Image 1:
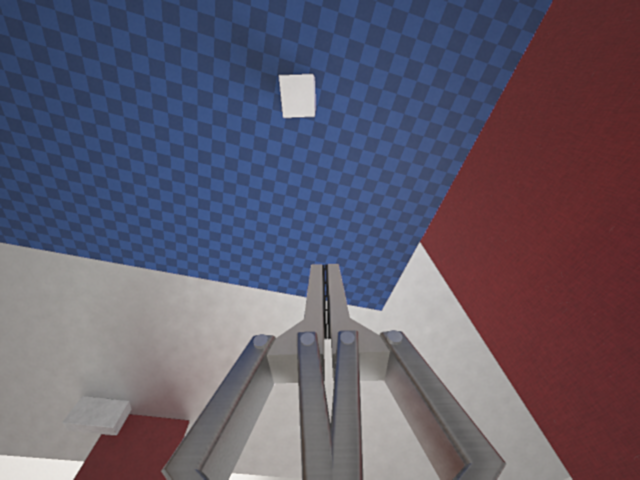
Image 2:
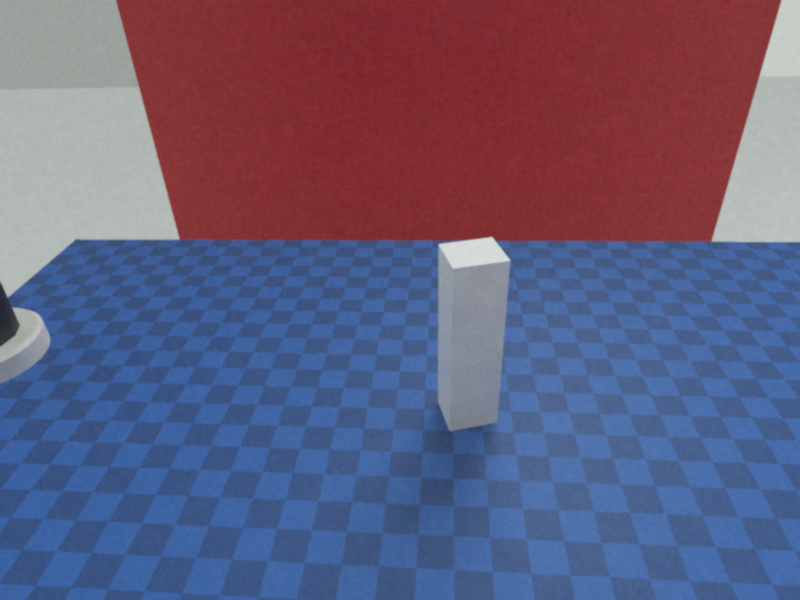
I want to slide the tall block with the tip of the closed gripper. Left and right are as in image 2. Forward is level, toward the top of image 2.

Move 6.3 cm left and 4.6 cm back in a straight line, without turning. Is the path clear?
Yes
